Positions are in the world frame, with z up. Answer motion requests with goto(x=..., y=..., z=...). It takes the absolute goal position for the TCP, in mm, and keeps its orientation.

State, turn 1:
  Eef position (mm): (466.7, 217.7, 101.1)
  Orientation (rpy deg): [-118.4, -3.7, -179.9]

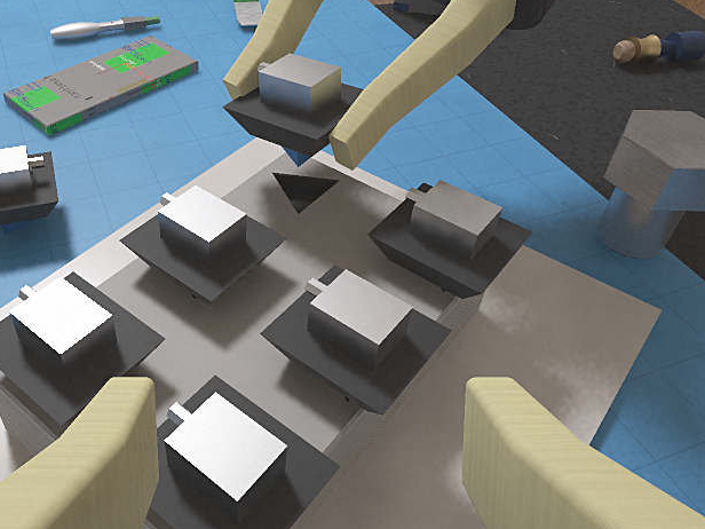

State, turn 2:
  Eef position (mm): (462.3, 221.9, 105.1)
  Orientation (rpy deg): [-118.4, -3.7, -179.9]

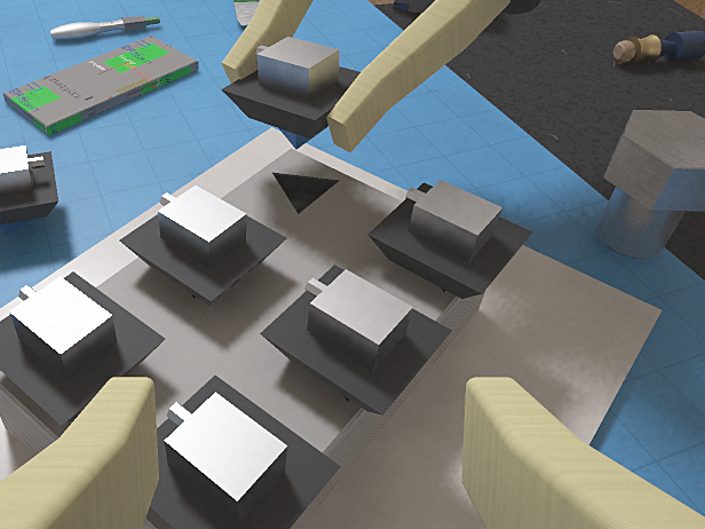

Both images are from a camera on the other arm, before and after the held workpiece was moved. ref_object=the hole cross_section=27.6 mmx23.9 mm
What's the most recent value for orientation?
[-118.4, -3.7, -179.9]
